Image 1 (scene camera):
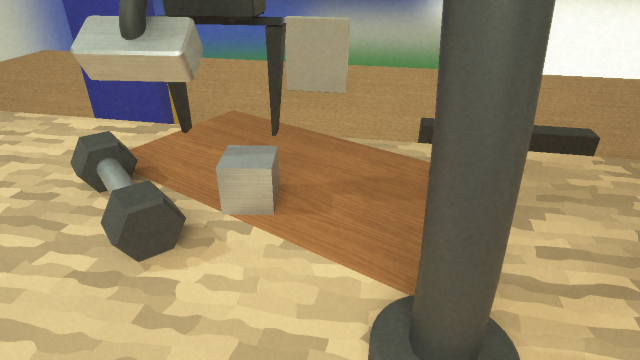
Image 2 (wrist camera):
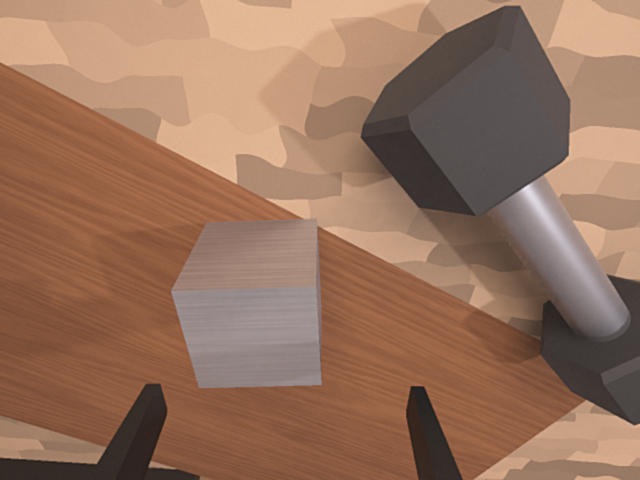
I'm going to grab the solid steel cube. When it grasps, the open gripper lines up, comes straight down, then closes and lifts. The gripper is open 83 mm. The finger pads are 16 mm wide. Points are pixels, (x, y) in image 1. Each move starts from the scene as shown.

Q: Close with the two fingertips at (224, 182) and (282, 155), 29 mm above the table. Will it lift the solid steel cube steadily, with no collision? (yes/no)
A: no

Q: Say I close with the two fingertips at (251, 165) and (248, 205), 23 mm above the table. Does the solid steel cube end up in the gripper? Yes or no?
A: Yes

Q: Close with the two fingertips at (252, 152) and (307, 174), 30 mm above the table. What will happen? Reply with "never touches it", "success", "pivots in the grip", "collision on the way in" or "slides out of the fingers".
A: slides out of the fingers

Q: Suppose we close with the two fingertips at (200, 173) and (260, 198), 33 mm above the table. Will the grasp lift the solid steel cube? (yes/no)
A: no

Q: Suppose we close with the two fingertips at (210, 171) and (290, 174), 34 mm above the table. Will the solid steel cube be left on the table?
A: No.

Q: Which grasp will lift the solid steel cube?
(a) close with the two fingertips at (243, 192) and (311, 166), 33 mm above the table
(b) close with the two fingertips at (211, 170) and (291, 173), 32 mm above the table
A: (b)

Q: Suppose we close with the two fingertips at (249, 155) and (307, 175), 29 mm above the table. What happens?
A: It slips out as the fingers close.

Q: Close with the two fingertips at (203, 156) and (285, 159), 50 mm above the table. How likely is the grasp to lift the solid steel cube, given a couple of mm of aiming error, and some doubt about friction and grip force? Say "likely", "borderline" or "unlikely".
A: borderline

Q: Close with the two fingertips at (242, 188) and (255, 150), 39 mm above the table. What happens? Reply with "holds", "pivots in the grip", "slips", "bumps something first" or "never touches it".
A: holds

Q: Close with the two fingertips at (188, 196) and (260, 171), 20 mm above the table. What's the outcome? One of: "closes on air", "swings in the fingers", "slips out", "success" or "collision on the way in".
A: collision on the way in
